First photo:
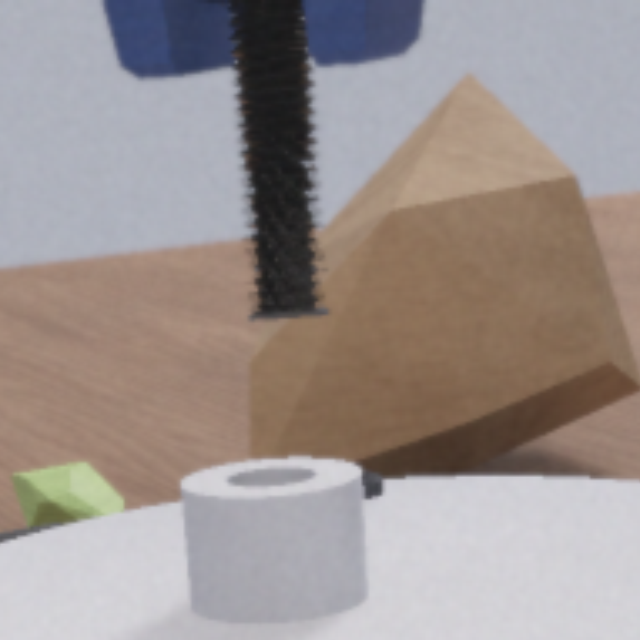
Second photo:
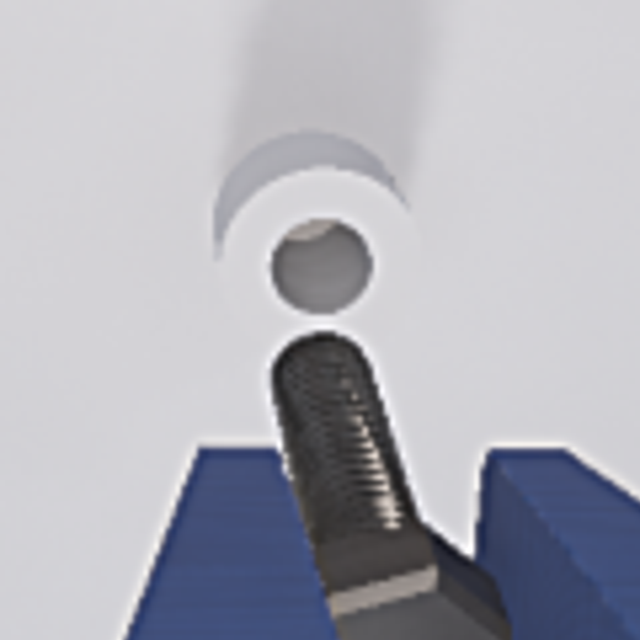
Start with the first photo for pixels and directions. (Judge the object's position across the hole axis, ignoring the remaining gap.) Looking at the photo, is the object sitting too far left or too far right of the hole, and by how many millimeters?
Too far right, 2.6 mm

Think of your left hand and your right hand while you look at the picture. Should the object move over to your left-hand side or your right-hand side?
It should move over to the left-hand side.

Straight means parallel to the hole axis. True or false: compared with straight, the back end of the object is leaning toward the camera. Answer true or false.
false

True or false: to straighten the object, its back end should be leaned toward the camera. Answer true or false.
true

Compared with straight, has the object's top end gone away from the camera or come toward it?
Away

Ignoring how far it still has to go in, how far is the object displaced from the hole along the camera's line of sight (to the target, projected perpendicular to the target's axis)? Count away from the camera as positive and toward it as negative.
+2.9 mm
